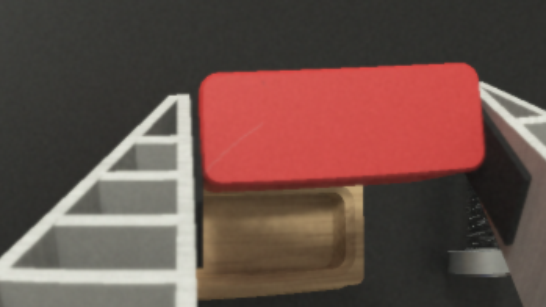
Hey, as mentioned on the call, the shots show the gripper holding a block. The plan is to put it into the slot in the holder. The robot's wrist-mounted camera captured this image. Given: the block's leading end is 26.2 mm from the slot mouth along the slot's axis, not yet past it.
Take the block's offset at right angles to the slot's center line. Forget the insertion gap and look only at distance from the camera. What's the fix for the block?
Move it toward the camera.

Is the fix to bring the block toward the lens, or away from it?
Toward the lens, 1.5 mm.

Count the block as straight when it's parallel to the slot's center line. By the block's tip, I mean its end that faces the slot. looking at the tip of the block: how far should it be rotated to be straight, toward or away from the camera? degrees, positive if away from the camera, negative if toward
-21°

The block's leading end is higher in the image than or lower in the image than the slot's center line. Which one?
Higher

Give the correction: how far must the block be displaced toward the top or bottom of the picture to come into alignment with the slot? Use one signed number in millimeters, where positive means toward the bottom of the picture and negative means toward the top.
+21.1 mm
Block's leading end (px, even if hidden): [314, 143]
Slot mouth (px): [261, 235]
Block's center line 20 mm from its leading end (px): [331, 133]
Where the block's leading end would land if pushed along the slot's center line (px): [262, 153]
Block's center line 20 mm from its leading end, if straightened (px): [364, 133]
